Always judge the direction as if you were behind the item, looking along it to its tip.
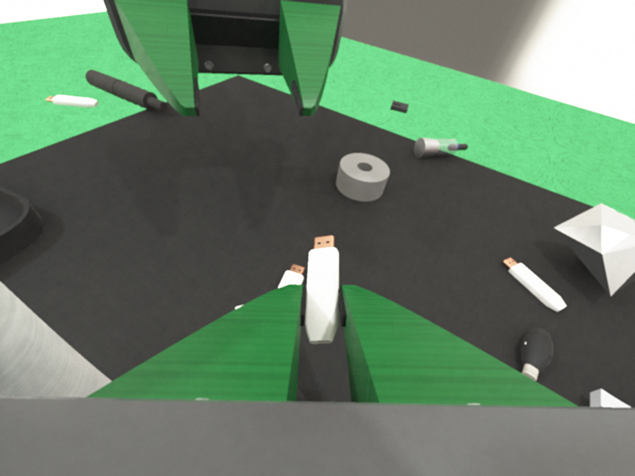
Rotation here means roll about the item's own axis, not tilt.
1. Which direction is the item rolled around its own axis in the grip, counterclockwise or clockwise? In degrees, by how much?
Counterclockwise, 17°
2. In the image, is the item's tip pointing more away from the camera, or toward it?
Away
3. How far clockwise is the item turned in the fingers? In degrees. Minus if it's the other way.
-17
